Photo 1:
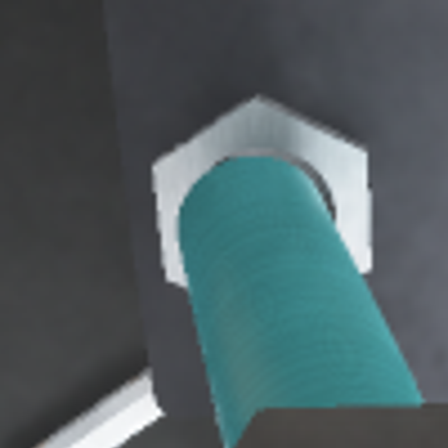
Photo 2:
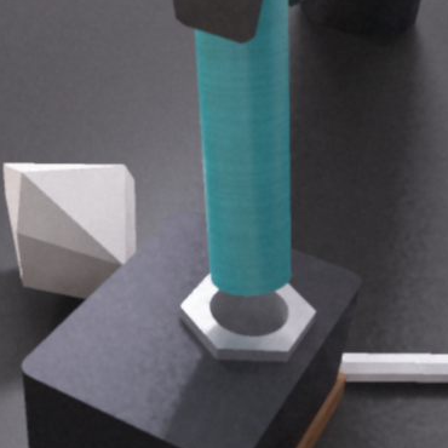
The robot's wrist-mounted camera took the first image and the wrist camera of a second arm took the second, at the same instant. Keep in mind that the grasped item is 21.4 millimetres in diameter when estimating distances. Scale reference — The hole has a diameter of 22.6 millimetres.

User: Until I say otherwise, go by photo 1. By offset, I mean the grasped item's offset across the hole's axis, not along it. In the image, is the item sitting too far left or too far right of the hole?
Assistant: Left
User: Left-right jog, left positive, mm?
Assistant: -1 mm
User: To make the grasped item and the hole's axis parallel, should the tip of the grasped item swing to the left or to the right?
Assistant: Right
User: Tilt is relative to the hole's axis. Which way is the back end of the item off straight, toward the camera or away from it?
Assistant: Away from the camera, by 2.9°.
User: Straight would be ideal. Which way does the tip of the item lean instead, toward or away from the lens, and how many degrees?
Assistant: Toward the lens, 2.9°
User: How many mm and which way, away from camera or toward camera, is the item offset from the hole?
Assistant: 3 mm toward the camera.
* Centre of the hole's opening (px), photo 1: (263, 216)
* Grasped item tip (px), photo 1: (251, 225)
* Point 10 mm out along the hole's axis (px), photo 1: (258, 238)
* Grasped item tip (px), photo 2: (250, 276)
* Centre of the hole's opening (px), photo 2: (249, 308)
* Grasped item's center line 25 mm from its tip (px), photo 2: (247, 187)
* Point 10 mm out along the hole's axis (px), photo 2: (253, 281)
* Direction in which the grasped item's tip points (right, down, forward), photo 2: [0.04, 0.87, 0.50]
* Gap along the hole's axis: 14 mm
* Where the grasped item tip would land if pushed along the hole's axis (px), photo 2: (244, 316)
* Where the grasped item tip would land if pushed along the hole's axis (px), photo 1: (258, 194)
